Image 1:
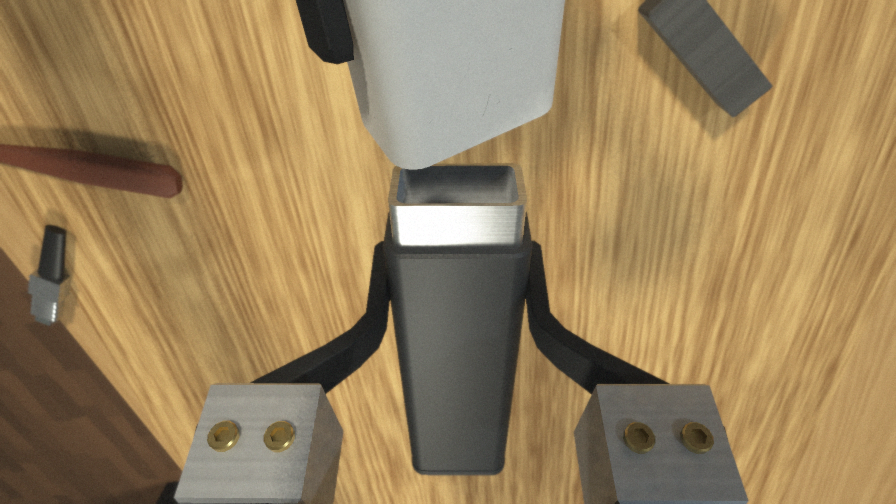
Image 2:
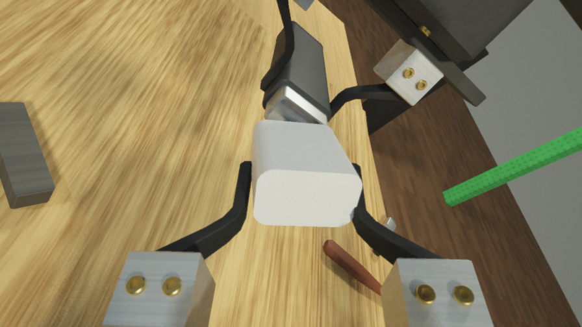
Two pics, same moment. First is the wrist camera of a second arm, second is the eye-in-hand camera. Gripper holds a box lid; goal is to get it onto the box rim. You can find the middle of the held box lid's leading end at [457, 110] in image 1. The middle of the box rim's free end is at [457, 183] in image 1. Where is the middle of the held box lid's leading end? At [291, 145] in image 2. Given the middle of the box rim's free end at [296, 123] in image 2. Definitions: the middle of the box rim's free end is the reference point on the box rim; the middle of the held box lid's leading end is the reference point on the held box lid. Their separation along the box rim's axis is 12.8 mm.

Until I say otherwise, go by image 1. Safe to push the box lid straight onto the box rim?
No. Swing the box lid's rear end 3° right and 11° farther from the camera, pivoting on its leading end. Twist it 30° clockwise, as seen from its rear end. Move the box lid 2.2 mm closer to the camera. Then push it straight on.

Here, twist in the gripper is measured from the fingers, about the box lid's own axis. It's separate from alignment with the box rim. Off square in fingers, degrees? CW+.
+8°

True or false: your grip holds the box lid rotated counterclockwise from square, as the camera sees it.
False
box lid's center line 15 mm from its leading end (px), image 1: [451, 21]
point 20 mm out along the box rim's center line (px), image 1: [456, 72]
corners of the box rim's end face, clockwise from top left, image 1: [393, 163], [521, 162], [528, 205], [386, 206]
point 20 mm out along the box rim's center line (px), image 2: [295, 153]
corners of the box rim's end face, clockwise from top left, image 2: [282, 93], [330, 128], [308, 149], [262, 117]
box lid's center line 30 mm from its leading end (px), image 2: [305, 193]
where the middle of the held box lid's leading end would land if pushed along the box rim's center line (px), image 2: [292, 126]
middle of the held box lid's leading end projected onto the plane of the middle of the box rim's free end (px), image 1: [457, 176]

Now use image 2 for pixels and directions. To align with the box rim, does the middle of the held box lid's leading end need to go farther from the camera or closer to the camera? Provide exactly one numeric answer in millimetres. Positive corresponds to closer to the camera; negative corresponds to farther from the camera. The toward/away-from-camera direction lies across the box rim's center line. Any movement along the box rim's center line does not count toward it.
+1.7

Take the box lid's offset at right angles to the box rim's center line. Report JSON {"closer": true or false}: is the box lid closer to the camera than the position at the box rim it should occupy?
{"closer": false}

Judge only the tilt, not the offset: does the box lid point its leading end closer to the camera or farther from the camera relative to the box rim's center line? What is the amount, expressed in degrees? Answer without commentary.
farther, 8°

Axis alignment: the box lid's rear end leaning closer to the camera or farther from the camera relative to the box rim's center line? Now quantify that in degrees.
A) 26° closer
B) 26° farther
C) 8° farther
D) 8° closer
D
